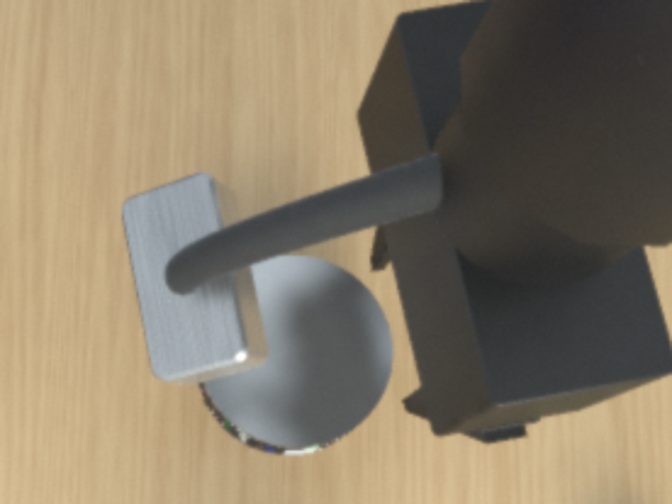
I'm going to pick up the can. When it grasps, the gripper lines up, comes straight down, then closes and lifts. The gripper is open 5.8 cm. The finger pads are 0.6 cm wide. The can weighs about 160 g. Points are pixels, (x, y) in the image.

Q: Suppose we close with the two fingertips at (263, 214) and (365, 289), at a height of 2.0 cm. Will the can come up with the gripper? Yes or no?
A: No
